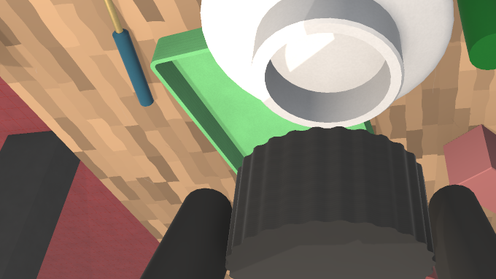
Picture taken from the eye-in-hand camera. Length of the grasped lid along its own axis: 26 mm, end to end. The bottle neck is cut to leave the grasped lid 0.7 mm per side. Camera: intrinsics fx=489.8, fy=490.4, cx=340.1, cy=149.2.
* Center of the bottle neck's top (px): (327, 82)
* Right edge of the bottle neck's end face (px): (401, 82)
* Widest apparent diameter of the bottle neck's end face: 148 px
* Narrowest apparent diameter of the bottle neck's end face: 105 px
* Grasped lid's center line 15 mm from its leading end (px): (330, 232)
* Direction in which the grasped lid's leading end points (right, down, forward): [-0.01, -0.80, 0.60]

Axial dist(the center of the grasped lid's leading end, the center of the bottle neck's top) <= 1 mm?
No
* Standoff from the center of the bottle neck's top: 32.8 mm
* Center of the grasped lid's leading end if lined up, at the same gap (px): (327, 169)
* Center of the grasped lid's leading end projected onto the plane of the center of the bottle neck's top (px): (330, 99)

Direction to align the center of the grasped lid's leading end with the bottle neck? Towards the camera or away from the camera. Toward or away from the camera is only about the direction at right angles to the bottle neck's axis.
Towards

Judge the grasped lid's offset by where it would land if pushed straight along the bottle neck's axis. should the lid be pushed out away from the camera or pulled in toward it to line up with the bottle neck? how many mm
pulled in toward the camera, 8.0 mm

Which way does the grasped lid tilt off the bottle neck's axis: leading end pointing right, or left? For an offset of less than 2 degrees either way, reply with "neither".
neither
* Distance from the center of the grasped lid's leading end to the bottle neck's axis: 8.1 mm
